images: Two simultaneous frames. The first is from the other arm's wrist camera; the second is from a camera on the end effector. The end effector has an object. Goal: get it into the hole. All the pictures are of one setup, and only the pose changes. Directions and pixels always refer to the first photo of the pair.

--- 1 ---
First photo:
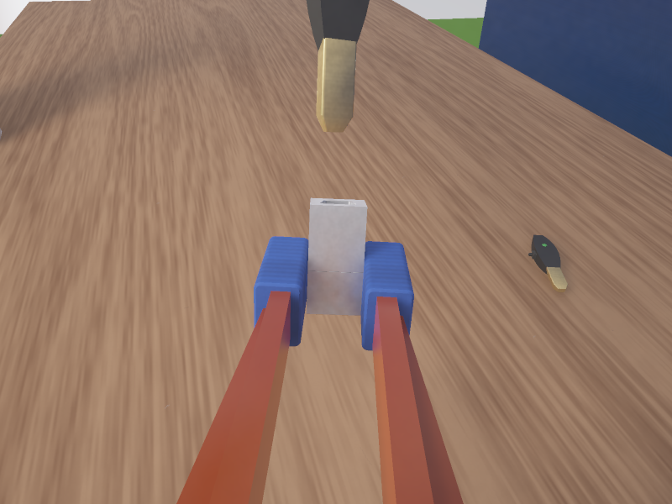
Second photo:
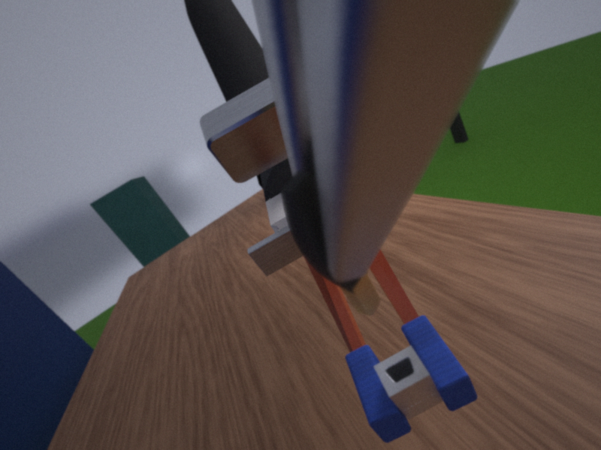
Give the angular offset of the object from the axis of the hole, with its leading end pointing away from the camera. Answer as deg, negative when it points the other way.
-1
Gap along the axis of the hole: 15 mm

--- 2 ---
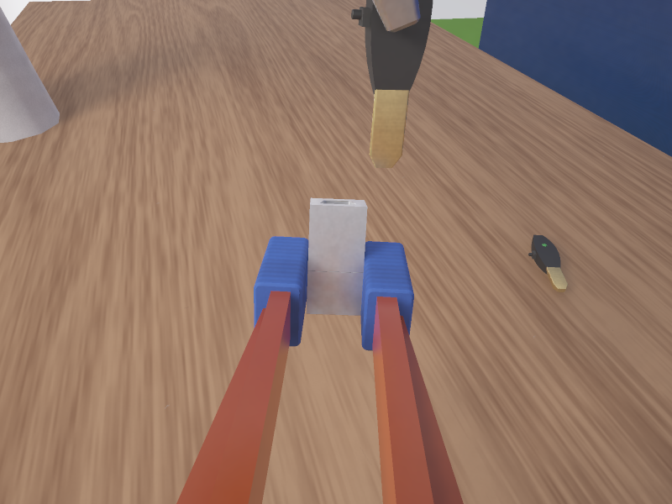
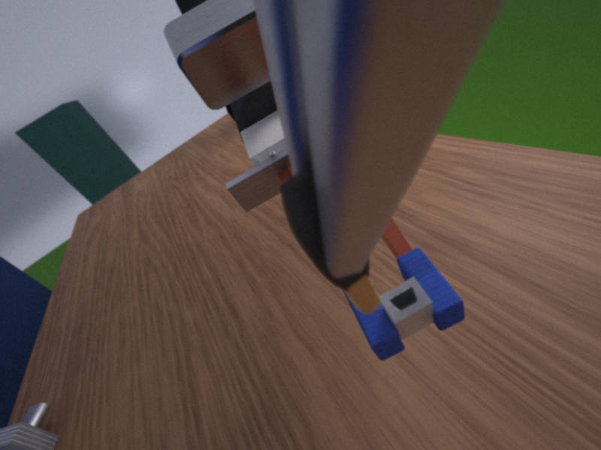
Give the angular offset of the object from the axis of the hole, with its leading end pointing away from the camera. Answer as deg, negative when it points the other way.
13
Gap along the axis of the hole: 8 mm

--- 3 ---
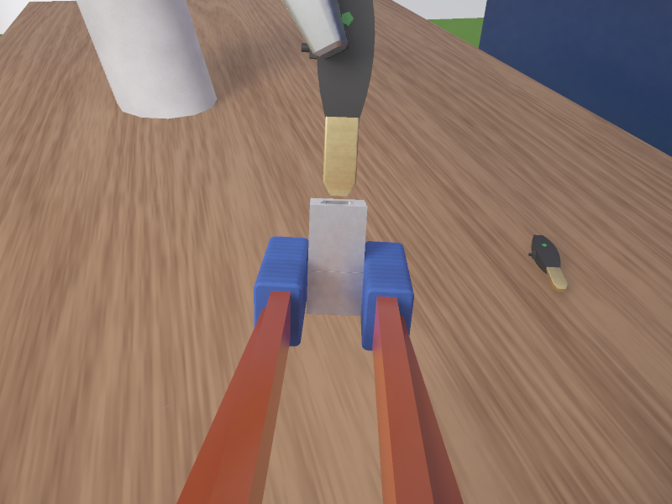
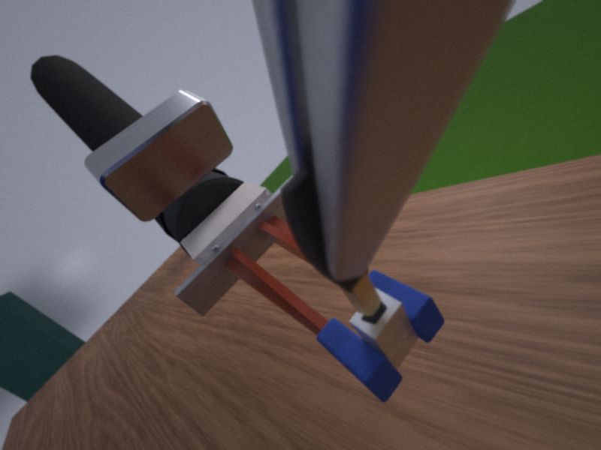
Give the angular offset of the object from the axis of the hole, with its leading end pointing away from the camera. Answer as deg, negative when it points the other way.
0
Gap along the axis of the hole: 2 mm
